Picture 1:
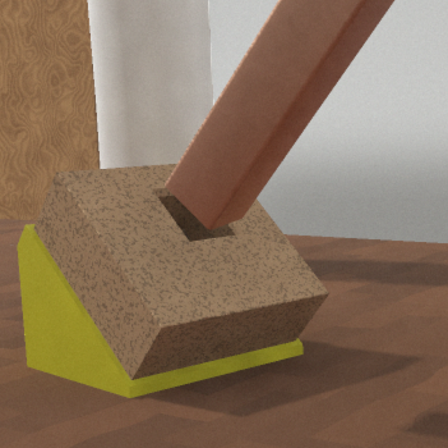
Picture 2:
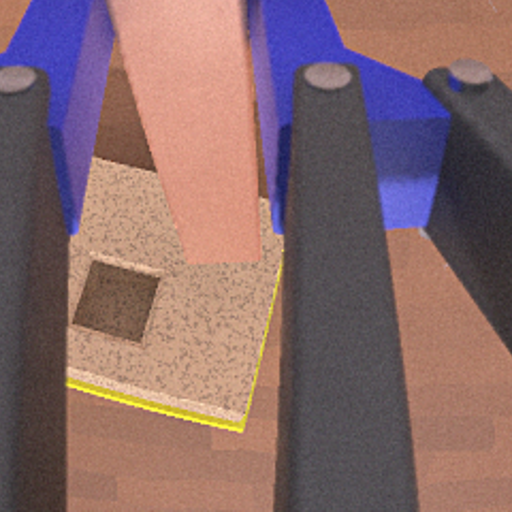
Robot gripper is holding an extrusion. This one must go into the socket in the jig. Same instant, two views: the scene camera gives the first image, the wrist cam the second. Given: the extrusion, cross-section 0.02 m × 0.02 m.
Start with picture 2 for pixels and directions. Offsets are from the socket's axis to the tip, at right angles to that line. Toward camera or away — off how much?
10.7 mm away from the camera.
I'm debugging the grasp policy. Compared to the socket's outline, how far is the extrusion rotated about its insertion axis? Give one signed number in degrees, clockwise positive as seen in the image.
-15°
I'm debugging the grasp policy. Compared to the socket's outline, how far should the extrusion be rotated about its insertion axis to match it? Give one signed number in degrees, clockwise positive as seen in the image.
15°
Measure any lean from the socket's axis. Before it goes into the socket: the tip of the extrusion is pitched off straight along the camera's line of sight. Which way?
Toward the lens
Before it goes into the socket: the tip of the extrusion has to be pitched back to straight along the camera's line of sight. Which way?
Away from the lens
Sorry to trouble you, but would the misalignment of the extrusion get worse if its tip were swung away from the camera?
No
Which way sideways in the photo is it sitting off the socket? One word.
right
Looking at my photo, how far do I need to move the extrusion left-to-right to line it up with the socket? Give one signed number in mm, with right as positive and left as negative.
-31.4 mm
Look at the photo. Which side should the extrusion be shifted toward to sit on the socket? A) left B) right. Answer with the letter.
A
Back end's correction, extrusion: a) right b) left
a
